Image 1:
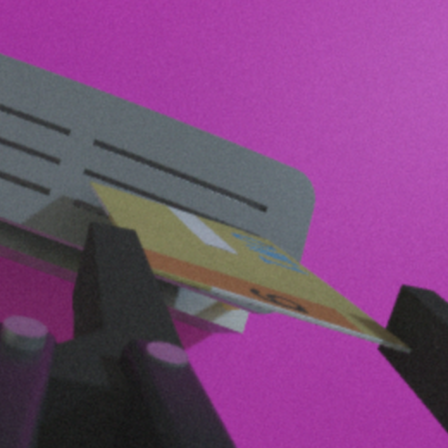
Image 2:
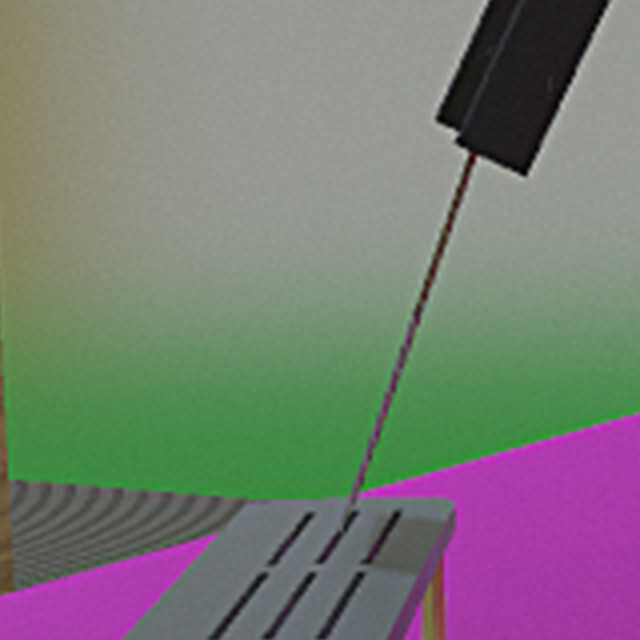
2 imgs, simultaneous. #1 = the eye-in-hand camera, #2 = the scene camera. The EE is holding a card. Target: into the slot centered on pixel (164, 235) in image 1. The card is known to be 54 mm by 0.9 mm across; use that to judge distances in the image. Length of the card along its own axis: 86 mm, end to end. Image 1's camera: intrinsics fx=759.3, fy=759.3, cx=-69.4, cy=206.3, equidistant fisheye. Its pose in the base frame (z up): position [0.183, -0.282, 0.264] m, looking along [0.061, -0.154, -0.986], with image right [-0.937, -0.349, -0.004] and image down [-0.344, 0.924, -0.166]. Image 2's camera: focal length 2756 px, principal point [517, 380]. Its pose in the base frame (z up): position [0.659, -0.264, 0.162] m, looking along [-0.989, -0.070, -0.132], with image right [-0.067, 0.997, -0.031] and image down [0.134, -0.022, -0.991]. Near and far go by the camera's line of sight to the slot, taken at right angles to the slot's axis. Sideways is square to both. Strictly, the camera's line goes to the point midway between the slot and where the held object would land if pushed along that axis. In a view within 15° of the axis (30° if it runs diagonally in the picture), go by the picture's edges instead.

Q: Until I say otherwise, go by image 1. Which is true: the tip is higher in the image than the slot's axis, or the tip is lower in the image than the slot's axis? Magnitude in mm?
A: Higher, 3.9 mm

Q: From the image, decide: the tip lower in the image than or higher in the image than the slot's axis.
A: Higher

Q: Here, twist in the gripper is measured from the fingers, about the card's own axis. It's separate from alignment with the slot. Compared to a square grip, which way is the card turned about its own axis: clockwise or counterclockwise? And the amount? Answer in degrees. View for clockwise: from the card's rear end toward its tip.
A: Clockwise, 6.2°

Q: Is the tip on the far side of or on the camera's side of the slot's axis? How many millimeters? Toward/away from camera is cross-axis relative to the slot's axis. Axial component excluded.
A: Far side, 5.4 mm

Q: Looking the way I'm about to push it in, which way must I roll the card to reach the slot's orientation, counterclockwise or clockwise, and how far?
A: Clockwise, 2.9°.

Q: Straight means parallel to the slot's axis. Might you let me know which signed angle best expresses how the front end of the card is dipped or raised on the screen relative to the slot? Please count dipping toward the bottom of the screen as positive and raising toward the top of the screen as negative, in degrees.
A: -16.1°

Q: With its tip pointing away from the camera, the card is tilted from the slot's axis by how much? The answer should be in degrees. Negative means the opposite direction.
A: 14.0
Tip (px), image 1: [181, 212]
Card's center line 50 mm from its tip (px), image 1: [230, 258]
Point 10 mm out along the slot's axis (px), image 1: [175, 230]
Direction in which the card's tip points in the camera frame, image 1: [0.11, -0.19, 0.98]
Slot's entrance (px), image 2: [383, 535]
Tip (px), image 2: [349, 508]
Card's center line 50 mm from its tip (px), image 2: [433, 268]
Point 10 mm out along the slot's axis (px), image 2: [381, 485]
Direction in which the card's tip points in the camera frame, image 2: [-0.33, 0.93, 0.12]
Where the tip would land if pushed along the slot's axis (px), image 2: [350, 535]
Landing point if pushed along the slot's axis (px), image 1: [175, 215]

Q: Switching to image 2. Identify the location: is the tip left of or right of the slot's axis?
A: Left
